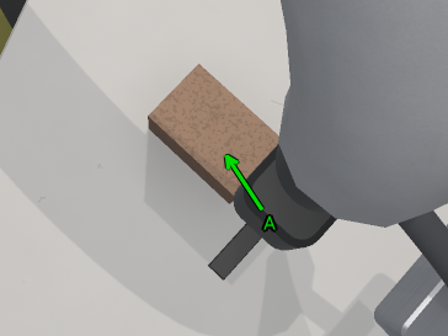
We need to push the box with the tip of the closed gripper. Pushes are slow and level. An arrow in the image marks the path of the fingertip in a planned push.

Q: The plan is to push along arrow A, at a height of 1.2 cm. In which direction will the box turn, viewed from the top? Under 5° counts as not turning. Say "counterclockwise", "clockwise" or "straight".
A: straight
